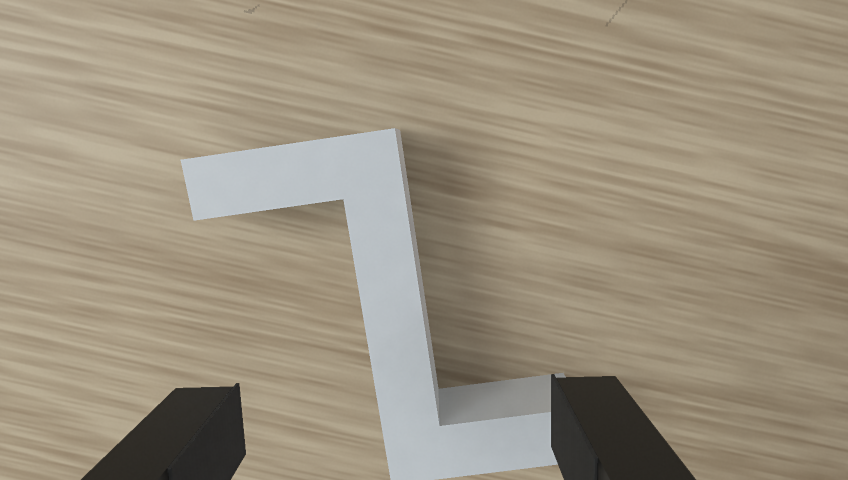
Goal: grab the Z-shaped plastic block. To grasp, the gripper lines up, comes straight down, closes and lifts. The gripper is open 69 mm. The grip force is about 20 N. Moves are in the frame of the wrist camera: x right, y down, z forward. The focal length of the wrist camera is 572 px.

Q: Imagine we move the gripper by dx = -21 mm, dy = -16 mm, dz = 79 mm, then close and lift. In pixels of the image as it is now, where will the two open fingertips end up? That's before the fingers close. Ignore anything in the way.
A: (252, 306) and (442, 300)

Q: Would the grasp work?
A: Yes
